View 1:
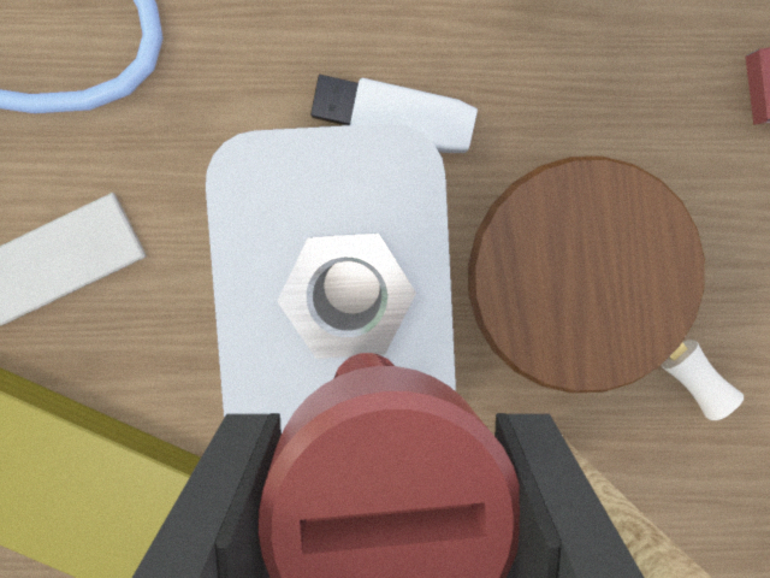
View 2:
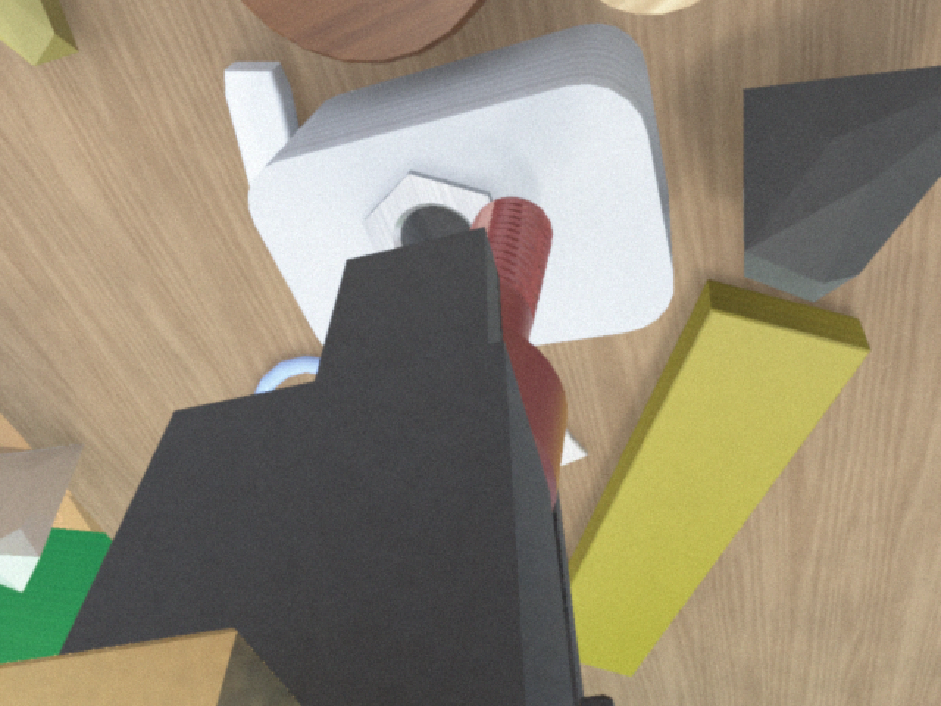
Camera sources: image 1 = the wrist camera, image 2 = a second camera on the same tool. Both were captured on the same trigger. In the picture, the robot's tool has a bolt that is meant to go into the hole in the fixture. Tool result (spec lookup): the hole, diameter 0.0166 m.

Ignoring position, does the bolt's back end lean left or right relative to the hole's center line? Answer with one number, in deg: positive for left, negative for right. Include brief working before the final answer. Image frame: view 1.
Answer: Tip at (366, 385)
50 mm back along its center line: (383, 469)
If it were straight, that would be at (363, 471)
The difference has a component of 19.3 px right
At about 7.11 px/mm, that's 19.3 / 7.11 = 2.7 mm
Its back end leans asin(2.7 / 50) = 3° that way, so its tip points left
Answer: -3

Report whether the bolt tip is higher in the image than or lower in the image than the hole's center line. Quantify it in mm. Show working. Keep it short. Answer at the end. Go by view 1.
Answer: Tip at (366, 385), hole at (347, 297)
Gap along the axis ≈ 8.6 mm
Pushed straight in, it lands at (367, 377)
Its miss has a component of 80.2 px down in the image
Scale that way ≈ 4.15 px/mm
Offset = 80.2 / 4.15 = 19.3 mm
Answer: Lower, 19.3 mm
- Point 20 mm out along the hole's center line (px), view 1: (342, 305)
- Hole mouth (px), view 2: (436, 244)
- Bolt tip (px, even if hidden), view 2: (513, 232)
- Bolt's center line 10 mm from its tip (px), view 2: (505, 257)
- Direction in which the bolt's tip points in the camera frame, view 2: [0.19, -0.58, 0.79]
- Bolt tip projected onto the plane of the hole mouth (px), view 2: (519, 211)
